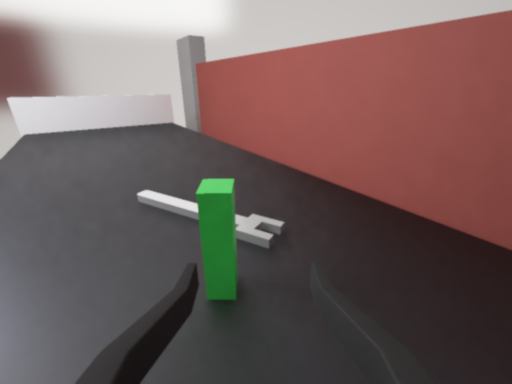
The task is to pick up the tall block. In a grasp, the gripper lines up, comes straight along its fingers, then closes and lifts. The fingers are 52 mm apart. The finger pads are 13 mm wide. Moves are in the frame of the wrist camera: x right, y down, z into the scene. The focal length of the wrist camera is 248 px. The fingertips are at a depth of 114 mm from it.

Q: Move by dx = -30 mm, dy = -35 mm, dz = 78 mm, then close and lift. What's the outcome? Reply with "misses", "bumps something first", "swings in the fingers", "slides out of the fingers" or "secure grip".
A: misses
